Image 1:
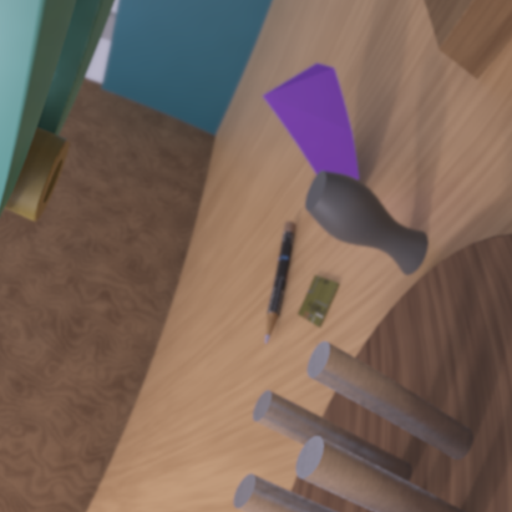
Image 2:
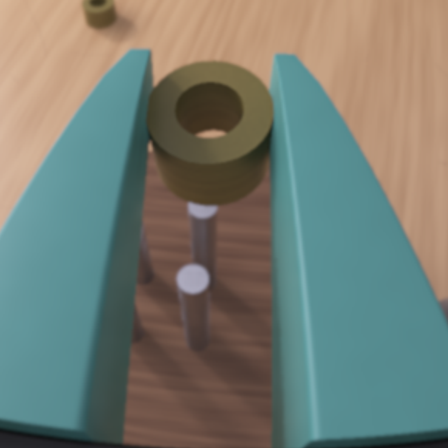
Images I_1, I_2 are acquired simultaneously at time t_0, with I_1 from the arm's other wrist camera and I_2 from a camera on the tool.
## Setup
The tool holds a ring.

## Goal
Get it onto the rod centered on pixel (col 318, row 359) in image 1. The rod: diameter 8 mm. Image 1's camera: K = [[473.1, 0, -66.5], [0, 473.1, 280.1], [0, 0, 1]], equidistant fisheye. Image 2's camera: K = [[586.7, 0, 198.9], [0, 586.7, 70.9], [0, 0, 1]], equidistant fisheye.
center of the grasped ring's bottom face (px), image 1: [53, 181]
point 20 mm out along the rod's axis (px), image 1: [242, 319]
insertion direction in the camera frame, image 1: [0.86, 0.41, -0.31]
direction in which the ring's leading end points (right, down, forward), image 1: [0.87, 0.42, -0.25]
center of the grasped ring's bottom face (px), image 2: [212, 156]
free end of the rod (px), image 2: [192, 278]
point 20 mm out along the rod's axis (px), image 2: [190, 244]
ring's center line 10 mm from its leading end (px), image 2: [210, 117]
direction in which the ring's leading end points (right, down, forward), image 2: [0.05, 0.65, 0.76]
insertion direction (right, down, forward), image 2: [0.02, 0.68, 0.73]
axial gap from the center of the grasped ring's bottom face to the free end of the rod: 65.5 mm
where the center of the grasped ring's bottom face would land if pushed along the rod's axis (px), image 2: [212, 305]
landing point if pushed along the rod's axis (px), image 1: [337, 319]

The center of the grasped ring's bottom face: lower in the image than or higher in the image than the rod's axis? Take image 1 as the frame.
higher

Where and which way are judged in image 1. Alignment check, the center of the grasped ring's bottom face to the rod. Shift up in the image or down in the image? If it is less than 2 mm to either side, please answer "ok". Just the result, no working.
down

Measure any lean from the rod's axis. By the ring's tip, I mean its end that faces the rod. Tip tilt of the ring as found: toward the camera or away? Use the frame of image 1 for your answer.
As found, the tip is tilted 3° away from the camera.

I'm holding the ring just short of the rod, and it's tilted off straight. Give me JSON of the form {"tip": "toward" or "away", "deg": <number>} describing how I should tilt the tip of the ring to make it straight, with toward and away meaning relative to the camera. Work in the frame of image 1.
{"tip": "toward", "deg": 3}

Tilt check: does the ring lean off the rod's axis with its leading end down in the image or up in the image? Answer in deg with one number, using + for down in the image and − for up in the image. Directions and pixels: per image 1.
1
